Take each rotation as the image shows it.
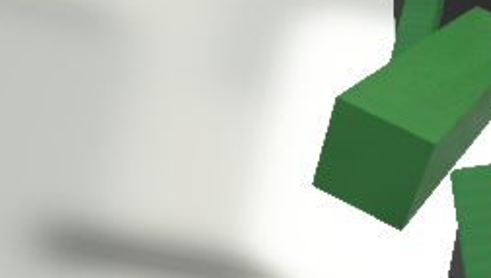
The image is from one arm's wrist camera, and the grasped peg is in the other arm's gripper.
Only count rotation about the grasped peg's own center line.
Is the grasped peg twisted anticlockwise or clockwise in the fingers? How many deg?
clockwise, 20 deg
